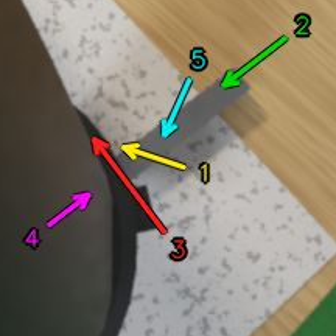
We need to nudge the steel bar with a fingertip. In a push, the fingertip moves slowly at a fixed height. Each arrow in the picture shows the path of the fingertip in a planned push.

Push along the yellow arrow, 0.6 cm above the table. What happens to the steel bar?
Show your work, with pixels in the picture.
The push goes from (183, 167) to (123, 147).
In the picture, it goes mostly left.
The center of mass is at (163, 137).
The push's line passes below the center of mass.
Pushing left, below the center of mass, turns it clockwise.
Answer: It slides, and turns clockwise by about 25° (seen from above).
